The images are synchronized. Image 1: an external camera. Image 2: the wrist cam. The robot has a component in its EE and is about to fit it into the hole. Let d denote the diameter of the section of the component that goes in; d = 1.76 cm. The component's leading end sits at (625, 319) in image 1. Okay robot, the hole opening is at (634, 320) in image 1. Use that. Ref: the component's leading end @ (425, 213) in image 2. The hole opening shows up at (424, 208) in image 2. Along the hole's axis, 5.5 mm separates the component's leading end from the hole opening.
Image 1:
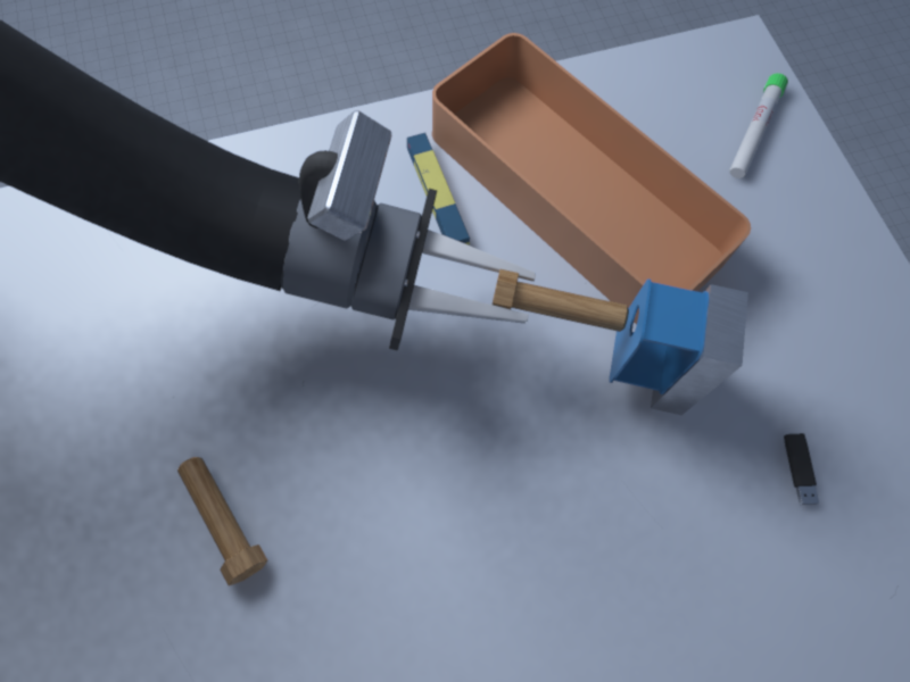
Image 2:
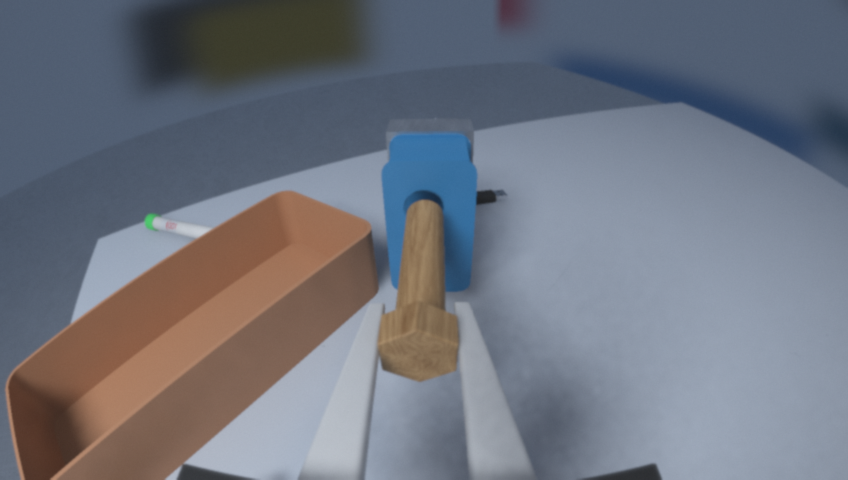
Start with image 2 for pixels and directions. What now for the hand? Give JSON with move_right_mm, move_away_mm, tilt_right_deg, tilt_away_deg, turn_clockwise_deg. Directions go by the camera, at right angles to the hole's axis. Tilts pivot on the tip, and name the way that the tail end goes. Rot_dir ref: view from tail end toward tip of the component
{"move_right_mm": -0.3, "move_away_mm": 0.5, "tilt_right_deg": 0, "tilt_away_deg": 0, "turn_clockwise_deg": 0}
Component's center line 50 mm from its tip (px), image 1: (548, 302)
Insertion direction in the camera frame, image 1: [0.97, 0.22, -0.05]
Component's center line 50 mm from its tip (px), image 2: (421, 284)
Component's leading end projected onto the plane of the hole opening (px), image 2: (425, 207)
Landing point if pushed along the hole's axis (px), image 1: (634, 321)
